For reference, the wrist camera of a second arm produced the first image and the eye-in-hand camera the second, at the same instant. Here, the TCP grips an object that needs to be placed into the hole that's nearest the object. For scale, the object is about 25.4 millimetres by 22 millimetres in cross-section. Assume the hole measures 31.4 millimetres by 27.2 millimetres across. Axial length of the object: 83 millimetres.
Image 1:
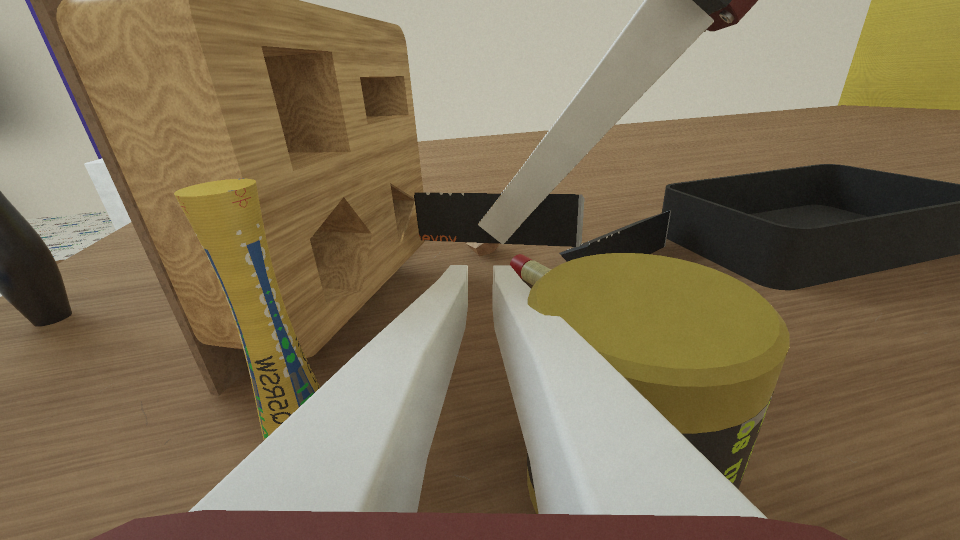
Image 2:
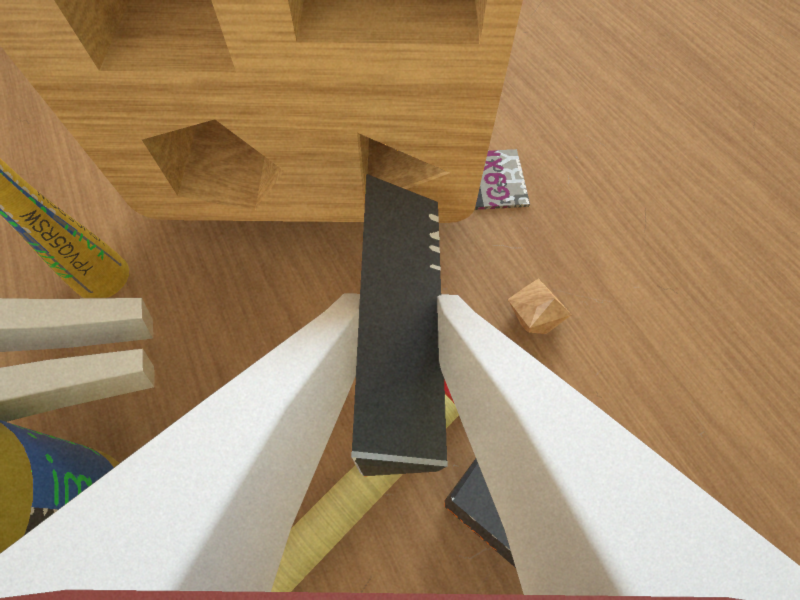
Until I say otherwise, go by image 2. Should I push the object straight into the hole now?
Yes. It's lined up and straight, so push it straight in.
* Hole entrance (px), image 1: [403, 210]
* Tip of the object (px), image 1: [421, 212]
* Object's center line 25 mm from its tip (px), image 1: [466, 213]
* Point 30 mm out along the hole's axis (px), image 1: [457, 211]
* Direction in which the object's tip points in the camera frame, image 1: [-0.97, -0.06, 0.24]
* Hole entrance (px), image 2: [390, 172]
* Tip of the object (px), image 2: [391, 198]
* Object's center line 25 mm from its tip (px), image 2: [390, 265]
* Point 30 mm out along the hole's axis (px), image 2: [388, 249]
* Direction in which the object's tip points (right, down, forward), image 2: [0.01, -0.89, 0.46]
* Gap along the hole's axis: 9.8 mm
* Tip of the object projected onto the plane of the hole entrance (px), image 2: [392, 174]
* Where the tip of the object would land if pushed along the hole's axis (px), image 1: [403, 212]

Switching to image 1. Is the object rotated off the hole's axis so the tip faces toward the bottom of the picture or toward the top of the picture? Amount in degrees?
0°

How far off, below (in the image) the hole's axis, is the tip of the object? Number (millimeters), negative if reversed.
0.9

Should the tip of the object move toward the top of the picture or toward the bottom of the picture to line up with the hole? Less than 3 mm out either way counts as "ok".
ok
